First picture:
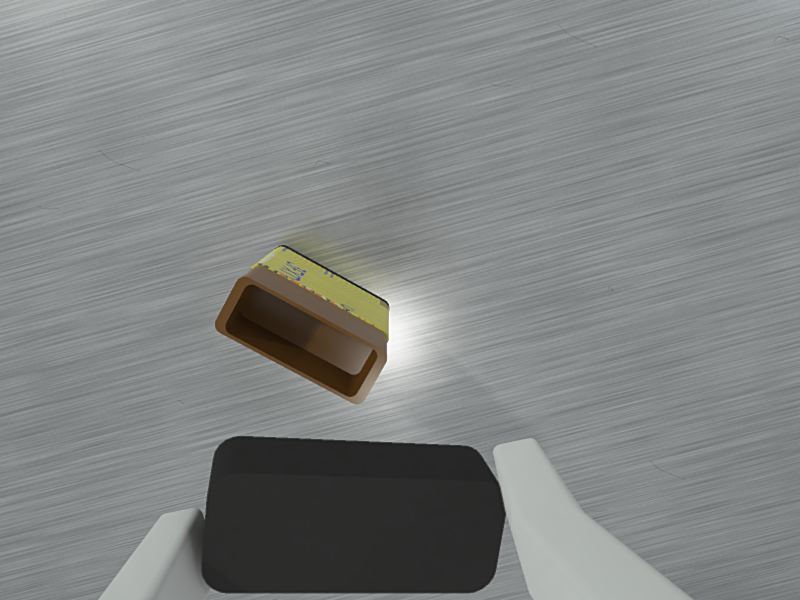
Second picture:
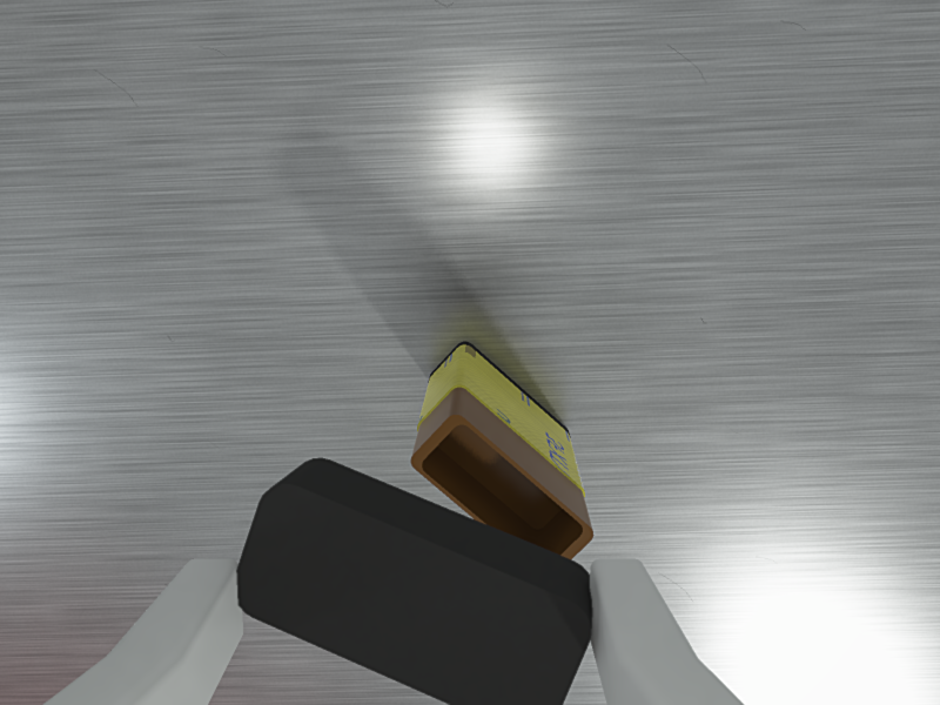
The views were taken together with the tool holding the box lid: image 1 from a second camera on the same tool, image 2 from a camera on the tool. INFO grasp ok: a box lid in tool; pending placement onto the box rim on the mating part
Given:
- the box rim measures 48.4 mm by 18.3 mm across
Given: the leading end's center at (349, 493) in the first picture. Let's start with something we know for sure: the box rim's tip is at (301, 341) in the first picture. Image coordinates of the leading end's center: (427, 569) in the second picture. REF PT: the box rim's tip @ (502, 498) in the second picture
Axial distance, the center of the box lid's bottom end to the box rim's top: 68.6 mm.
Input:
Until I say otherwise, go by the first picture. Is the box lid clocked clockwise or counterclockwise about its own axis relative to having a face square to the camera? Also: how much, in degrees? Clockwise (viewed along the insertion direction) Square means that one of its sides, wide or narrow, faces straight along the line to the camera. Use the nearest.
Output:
clockwise, 17°
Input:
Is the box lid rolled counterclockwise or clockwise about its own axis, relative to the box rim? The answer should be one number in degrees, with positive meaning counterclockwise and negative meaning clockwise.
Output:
22
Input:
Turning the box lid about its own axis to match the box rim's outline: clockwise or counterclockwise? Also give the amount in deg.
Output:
clockwise, 22°
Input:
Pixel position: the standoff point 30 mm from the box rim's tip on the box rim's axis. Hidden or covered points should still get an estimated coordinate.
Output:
(287, 371)
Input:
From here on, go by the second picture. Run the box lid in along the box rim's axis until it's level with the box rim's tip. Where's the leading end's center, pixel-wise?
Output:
(447, 432)
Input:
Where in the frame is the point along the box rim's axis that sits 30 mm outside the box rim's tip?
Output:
(504, 554)
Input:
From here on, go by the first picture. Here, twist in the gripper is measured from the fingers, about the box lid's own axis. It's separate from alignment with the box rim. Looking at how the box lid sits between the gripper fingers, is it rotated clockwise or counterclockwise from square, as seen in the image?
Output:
Clockwise
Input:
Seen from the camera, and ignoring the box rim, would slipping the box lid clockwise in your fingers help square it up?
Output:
No
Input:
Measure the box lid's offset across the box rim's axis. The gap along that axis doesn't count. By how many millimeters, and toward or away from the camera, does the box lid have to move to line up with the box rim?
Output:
8.5 mm toward the camera.
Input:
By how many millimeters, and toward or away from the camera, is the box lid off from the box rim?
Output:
8.5 mm away from the camera.
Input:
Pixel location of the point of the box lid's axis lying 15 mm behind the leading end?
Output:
(359, 536)
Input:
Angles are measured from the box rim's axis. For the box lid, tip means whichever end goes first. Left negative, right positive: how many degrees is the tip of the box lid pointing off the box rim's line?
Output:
-10°
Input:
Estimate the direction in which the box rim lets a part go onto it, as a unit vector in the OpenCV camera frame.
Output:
[-0.02, -0.18, 0.98]
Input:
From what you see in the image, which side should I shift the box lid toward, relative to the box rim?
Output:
The left
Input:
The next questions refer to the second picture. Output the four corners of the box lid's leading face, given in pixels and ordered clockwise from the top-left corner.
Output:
(304, 448), (603, 572), (551, 692), (263, 567)
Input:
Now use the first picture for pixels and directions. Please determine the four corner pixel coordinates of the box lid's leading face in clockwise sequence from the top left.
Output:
(214, 433), (487, 445), (470, 547), (206, 544)
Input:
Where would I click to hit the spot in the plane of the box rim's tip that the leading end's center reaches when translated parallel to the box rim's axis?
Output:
(361, 387)
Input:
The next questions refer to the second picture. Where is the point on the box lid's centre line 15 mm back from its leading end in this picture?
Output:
(405, 609)
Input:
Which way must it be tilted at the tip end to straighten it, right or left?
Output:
left
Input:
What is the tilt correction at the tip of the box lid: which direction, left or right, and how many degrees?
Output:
Left, 8°
